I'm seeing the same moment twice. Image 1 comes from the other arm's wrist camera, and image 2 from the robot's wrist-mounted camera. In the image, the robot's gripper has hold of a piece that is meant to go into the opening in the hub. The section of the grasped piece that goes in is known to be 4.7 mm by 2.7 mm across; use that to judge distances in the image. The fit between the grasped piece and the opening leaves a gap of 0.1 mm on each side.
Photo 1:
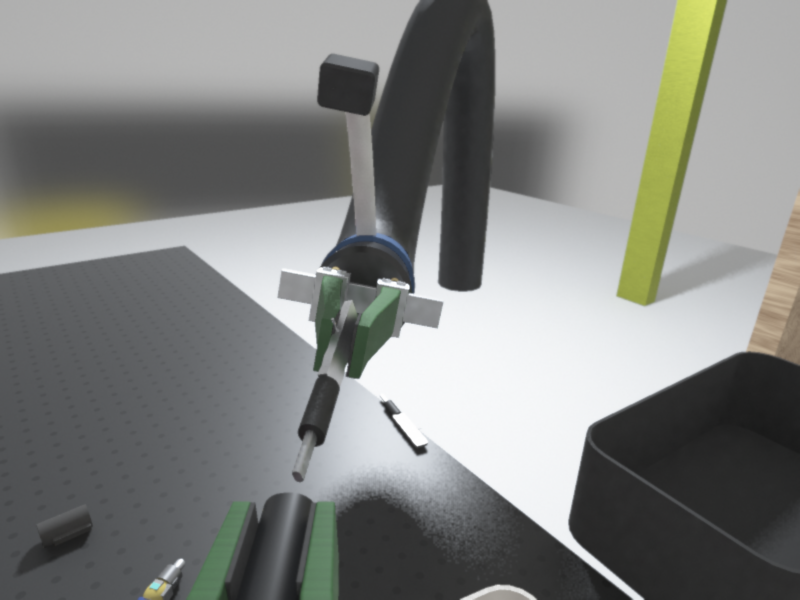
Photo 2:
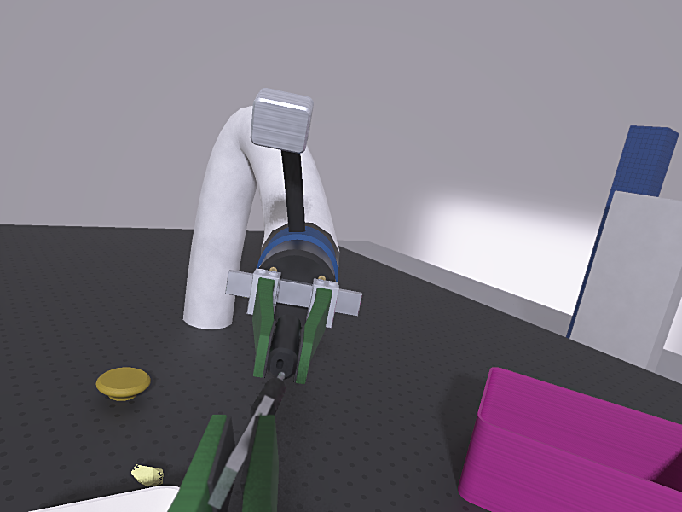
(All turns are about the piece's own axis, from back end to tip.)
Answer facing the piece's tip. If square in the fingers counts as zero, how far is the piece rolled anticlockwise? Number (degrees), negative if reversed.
25

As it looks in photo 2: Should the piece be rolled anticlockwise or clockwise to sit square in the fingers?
Anticlockwise

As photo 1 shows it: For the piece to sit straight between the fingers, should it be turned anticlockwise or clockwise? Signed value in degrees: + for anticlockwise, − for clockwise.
-25

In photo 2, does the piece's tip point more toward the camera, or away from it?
Away

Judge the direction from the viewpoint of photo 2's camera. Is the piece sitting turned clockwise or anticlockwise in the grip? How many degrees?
Clockwise, 25 degrees
